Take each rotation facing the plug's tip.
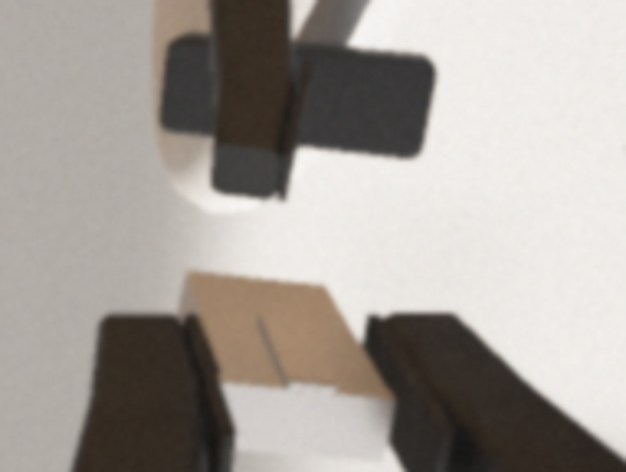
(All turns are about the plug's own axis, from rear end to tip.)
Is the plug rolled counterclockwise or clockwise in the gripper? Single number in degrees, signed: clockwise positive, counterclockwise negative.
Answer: -7
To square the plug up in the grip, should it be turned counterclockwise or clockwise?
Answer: clockwise
